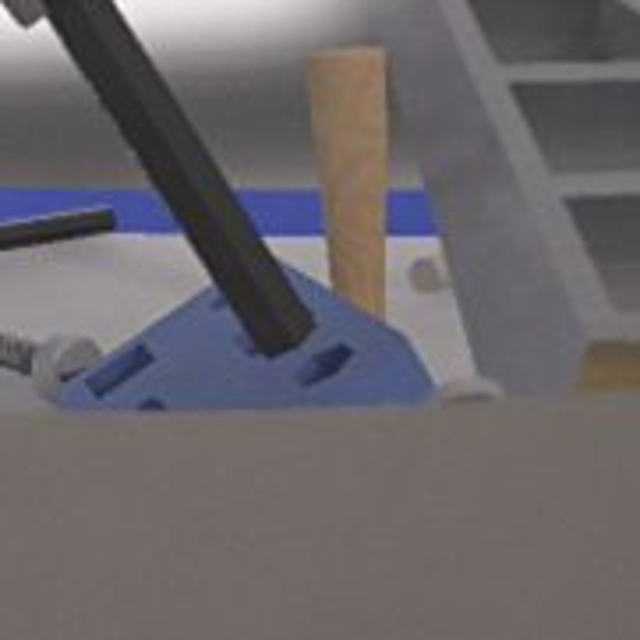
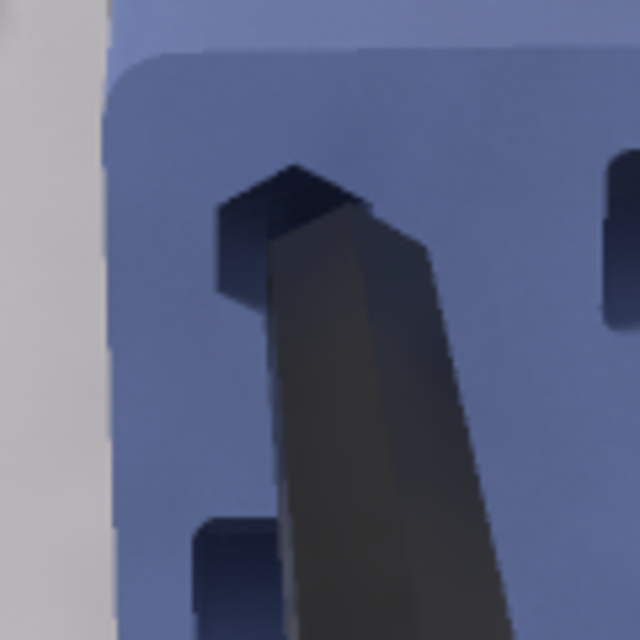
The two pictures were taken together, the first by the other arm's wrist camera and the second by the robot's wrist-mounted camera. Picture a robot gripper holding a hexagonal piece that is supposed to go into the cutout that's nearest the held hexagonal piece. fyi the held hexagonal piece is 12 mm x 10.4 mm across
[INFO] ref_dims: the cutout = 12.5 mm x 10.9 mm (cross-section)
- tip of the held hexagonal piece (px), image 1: (288, 340)
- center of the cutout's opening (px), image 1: (323, 365)
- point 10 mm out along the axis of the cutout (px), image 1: (295, 320)
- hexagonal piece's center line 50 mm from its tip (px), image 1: (136, 99)
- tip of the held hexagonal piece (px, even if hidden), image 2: (345, 283)
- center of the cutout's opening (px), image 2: (295, 248)
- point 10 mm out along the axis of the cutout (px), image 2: (300, 306)
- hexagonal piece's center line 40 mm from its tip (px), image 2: (388, 586)
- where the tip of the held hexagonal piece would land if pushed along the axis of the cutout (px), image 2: (338, 237)
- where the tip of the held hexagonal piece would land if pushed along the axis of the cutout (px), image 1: (311, 376)

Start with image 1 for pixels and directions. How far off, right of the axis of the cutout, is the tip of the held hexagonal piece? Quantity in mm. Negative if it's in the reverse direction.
-2.9

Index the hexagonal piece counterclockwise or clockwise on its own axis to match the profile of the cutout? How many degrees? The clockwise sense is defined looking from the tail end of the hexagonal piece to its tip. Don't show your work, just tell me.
counterclockwise, 2 degrees

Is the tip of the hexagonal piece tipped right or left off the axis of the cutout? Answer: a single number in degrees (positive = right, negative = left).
0

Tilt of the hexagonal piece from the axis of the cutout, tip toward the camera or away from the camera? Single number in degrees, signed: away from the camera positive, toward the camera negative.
0

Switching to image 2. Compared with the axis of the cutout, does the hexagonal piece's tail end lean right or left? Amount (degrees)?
0 degrees

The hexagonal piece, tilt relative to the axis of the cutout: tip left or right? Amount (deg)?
0 degrees
